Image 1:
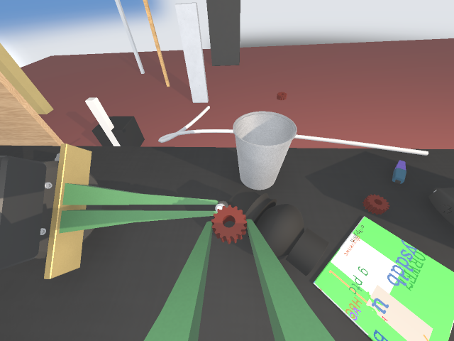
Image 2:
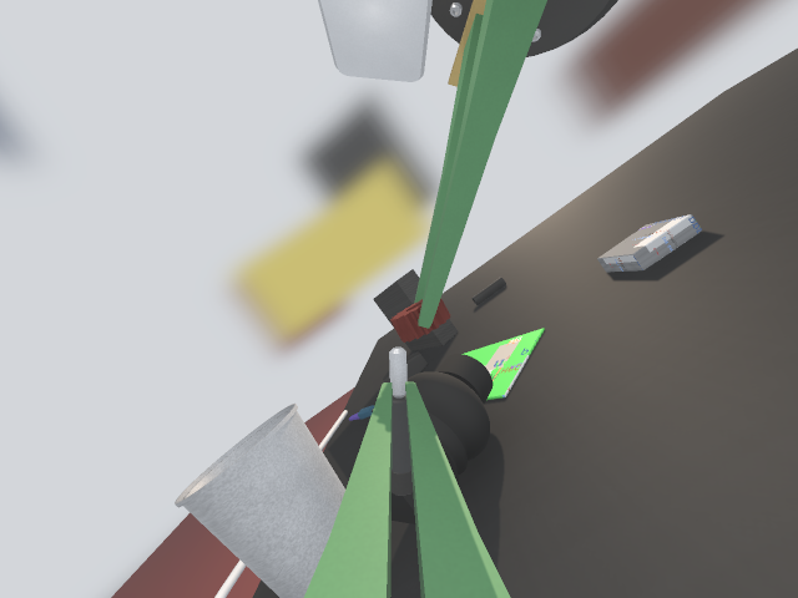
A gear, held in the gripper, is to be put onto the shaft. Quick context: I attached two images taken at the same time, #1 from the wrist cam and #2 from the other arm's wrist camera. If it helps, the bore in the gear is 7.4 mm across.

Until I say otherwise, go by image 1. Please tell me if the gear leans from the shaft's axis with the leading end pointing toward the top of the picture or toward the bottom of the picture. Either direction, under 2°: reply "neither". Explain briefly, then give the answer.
Leading end at x=229, y=226
10 mm back along its center line: x=228, y=220
If it were straight, that would be at x=229, y=229
The difference has a component of 8.4 px toward the top of the picture
At about 1.84 px/mm, that's 8.4 / 1.84 = 4.6 mm
Its tail end leans asin(4.6 / 10) = 27° that way, so its leading end points toward the bottom of the picture
Answer: down

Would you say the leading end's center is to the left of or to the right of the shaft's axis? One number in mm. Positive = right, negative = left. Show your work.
Leading end at x=229, y=226, shaft at x=219, y=208
Gap along the axis ≈ 5.8 mm
Pushed straight on, it lands at x=229, y=225
Its miss has a component of 10.3 px right
Scale that way ≈ 1.54 px/mm
Offset = 10.3 / 1.54 = 6.7 mm
Answer: 6.7

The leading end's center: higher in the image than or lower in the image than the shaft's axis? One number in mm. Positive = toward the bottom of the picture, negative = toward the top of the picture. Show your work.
Leading end at x=229, y=226, shaft at x=219, y=208
Gap along the axis ≈ 5.8 mm
Pushed straight on, it lands at x=229, y=225
Its miss has a component of 17.0 px toward the bottom of the picture
Scale that way ≈ 1.58 px/mm
Offset = 17.0 / 1.58 = 10.8 mm
Answer: 10.8
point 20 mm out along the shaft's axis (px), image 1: x=217, y=210
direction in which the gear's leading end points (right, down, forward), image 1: [0.09, 0.58, 0.81]
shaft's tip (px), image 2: x=397, y=347
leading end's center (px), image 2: x=426, y=328
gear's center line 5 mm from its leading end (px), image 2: x=419, y=316
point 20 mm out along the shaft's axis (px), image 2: x=395, y=290
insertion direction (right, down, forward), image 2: [0.03, 1.00, 0.05]
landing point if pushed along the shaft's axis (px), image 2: x=426, y=343
